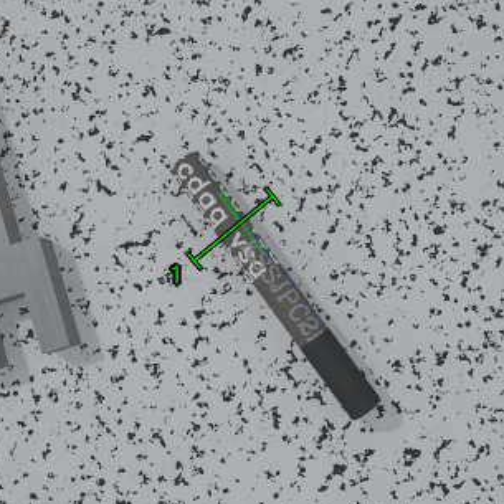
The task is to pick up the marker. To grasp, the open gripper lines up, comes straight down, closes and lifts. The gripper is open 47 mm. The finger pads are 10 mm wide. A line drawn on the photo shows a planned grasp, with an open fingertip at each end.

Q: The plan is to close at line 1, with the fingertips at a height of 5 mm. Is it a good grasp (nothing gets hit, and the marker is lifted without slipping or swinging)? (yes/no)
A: yes
